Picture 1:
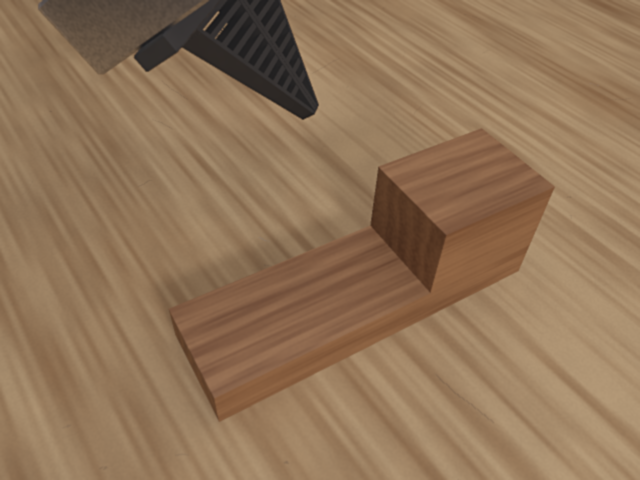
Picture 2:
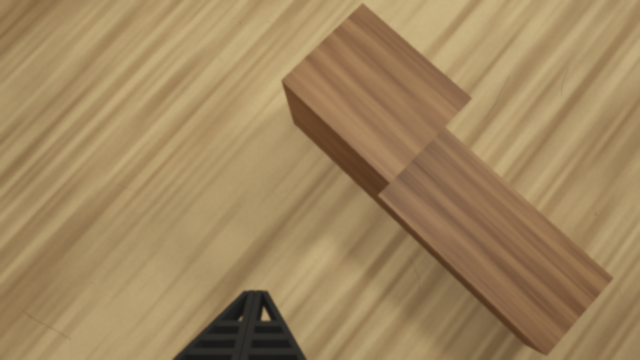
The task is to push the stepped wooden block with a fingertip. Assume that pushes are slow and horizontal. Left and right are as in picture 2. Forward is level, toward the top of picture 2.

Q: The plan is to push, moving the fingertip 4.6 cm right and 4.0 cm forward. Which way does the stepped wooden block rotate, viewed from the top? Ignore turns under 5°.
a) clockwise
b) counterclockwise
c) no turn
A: c
